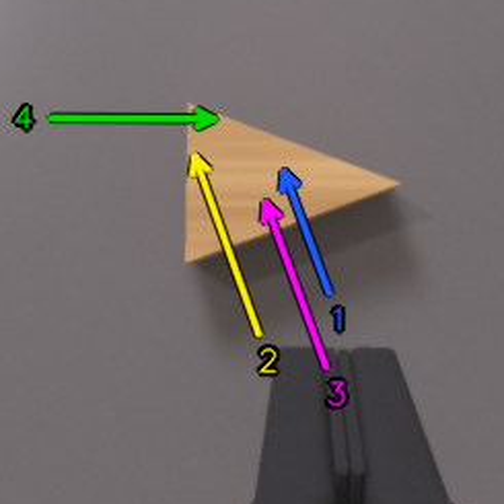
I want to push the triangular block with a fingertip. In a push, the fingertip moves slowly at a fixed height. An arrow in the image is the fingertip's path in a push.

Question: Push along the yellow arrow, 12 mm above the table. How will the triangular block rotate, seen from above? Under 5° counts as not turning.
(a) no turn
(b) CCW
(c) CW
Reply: c
